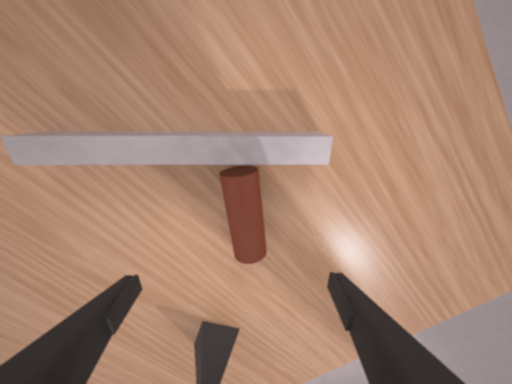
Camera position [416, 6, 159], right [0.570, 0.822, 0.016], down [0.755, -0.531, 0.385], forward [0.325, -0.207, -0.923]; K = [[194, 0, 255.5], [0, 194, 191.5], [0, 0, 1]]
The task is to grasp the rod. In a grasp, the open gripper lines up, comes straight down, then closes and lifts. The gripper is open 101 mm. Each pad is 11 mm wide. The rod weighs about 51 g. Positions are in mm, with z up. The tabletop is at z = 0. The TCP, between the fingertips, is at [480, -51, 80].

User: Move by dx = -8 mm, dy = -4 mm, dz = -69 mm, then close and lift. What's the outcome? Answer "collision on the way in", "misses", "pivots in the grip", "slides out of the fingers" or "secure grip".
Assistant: secure grip

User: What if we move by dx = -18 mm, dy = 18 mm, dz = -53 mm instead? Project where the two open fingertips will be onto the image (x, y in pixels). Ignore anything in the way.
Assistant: [177, 197] and [313, 196]

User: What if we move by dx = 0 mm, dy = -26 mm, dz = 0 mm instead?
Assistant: [108, 301] and [286, 299]

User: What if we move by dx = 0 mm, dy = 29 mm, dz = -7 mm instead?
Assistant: [185, 247] and [370, 245]
